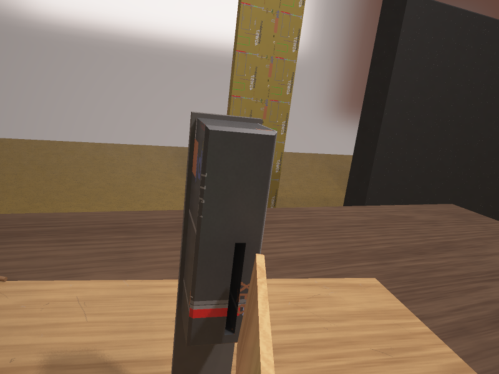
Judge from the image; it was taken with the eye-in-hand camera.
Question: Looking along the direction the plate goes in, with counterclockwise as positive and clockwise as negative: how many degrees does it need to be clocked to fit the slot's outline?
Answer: 4°

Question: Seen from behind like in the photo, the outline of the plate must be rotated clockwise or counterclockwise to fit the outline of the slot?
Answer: counterclockwise
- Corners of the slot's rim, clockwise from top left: (235, 242), (246, 242), (234, 334), (224, 335)

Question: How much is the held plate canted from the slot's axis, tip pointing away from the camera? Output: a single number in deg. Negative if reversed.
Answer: 7

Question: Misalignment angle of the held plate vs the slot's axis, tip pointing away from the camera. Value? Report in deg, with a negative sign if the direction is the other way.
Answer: 7
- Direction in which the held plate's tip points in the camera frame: [0.00, -0.25, 0.97]
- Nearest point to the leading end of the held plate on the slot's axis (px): (239, 301)
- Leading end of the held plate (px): (250, 301)

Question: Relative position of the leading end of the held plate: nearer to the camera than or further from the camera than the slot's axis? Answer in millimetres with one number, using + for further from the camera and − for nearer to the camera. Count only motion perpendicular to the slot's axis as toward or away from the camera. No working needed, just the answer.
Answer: 1.8

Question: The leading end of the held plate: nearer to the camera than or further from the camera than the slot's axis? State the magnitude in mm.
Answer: 1.8 mm further

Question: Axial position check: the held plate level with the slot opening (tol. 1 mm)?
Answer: No

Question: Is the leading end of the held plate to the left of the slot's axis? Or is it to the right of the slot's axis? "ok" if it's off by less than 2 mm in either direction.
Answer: Right

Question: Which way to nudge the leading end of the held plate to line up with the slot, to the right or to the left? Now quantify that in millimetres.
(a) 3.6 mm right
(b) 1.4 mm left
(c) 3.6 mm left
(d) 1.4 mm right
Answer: c
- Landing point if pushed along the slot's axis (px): (244, 290)
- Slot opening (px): (234, 290)
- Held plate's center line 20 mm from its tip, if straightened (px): (266, 336)
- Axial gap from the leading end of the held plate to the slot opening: 7.8 mm
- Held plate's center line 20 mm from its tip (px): (250, 335)
